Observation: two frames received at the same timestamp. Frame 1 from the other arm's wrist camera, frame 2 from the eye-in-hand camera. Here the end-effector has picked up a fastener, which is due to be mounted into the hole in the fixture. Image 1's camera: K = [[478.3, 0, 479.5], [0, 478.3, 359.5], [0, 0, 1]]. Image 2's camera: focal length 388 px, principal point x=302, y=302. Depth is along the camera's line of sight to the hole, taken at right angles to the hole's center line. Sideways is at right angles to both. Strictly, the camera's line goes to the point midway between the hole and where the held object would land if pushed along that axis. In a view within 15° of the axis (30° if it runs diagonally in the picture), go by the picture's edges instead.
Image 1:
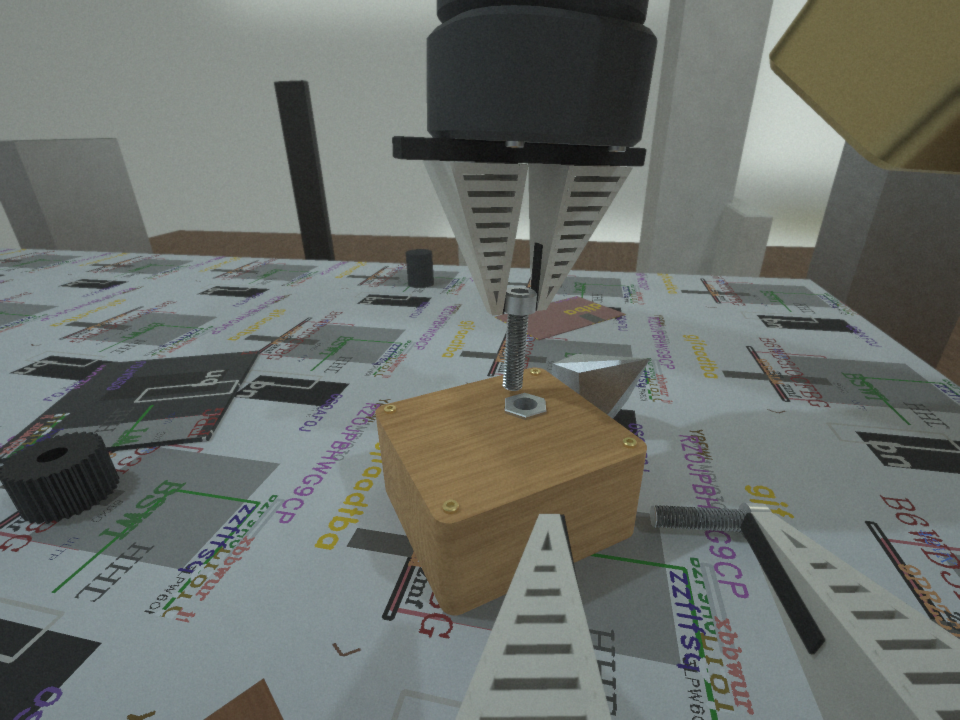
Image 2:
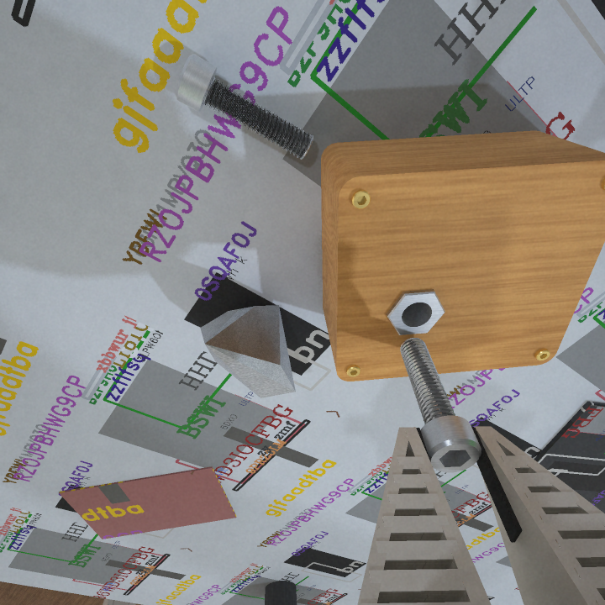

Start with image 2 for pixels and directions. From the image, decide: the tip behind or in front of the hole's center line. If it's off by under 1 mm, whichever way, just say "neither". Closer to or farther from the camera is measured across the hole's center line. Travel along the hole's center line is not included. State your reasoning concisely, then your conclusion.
Image 2: tip at x=412, y=346, hole at x=416, y=314
Image 1: tip at x=512, y=386, hole at x=525, y=403
Let g be the gap along the axis, d the offset away from image 2's camera, and s the offset to the right in image 2
s ≈ -5.5 mm
In image 2 it looks 8.1 mm out along the axis: 0.66 g + 0.75 d + 0.03 s = 8.1
In image 1 it looks -5.2 mm across the axis (right is positive): -0.86 d - 0.51 s = -5.2
Solving: g = 1.9 mm, d = 9.3 mm
So: behind
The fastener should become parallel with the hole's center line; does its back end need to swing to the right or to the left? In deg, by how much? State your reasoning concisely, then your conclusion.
Tip at x=412, y=346
30 mm back along its center line: x=442, y=426
If it were straight, that would be at x=450, y=426
The difference has a component of 7.0 px to the left
At about 4.16 px/mm, that's 7.0 / 4.16 = 1.7 mm
Its back end leans asin(1.7 / 30) = 3° that way, so its tip points to the right
So: 3° right
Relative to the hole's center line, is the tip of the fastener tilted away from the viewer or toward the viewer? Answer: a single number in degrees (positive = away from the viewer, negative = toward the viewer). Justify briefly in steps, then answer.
Tip at x=412, y=346
30 mm back along its center line: x=442, y=426
If it were straight, that would be at x=450, y=426
The difference has a component of 2.5 px toward the viewer
At about 2.49 px/mm, that's 2.5 / 2.49 = 1.0 mm
Its back end leans asin(1.0 / 30) = 2° that way, so its tip points away from the viewer
So: 2
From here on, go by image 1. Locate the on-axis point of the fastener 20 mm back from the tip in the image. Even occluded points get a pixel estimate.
x=516, y=339
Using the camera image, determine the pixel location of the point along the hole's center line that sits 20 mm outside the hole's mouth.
x=526, y=355
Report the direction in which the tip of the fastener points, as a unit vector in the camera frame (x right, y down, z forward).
[-0.04, 0.91, 0.41]
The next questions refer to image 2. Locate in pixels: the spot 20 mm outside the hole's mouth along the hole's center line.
x=442, y=360
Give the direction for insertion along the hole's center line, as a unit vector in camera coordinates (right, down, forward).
[-0.08, -0.56, 0.83]
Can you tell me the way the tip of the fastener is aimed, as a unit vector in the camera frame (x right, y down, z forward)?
[-0.01, -0.56, 0.83]
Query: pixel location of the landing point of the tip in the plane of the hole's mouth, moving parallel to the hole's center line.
x=410, y=343
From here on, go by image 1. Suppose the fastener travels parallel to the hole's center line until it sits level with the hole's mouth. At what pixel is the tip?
x=512, y=390
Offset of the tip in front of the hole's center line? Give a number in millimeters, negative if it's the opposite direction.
-9.6
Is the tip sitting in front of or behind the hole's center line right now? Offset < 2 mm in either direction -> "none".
behind
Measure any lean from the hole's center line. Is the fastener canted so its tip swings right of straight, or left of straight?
Left
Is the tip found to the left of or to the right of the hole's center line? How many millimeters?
5.0 mm left
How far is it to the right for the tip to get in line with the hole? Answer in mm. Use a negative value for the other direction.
5.0
